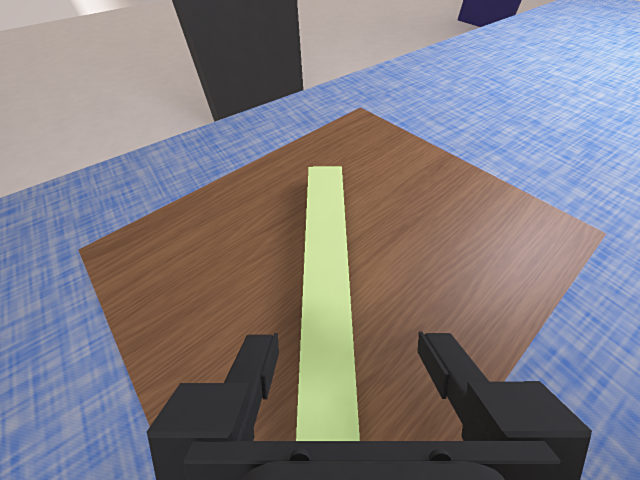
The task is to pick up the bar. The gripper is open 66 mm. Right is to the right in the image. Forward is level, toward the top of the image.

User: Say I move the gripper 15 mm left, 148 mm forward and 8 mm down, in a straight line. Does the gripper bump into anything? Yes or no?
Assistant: No

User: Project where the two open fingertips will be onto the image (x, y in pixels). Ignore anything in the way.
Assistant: (278, 161) and (358, 160)

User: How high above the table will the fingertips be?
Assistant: 49 mm

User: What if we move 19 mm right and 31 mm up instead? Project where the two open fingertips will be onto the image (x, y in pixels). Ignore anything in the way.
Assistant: (316, 318) and (489, 316)

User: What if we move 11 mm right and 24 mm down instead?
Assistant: (304, 356) and (426, 355)

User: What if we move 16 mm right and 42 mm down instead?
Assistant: (314, 363) and (426, 363)

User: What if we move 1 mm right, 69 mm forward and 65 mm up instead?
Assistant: (272, 136) and (423, 133)

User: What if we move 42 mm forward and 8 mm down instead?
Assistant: (286, 273) and (399, 271)

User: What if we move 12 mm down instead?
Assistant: (281, 349) and (411, 348)

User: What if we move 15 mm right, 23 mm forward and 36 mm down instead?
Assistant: (313, 322) and (419, 321)

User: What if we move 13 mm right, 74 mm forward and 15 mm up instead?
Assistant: (307, 206) and (419, 204)
